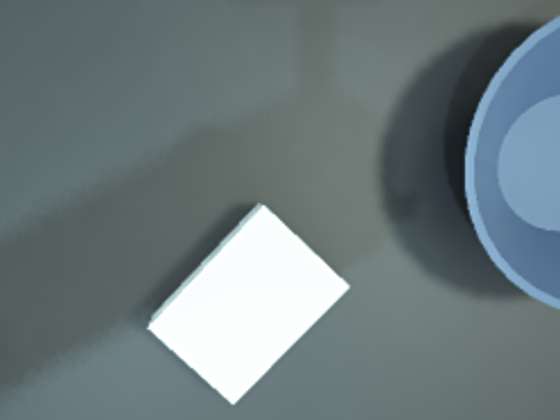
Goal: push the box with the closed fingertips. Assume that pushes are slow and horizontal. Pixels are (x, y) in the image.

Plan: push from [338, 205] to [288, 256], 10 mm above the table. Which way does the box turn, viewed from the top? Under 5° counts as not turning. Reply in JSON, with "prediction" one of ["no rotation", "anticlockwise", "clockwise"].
{"prediction": "no rotation"}
